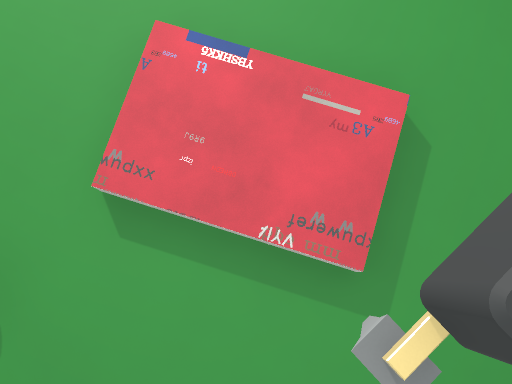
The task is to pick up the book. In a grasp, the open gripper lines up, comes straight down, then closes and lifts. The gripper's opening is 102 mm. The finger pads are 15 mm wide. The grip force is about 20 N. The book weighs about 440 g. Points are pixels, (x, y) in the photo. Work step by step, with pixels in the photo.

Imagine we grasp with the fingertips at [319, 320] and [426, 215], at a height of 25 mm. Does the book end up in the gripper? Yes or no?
Way in: clear.
Between the pads: nothing. They close 4 mm short of it.
Answer: No
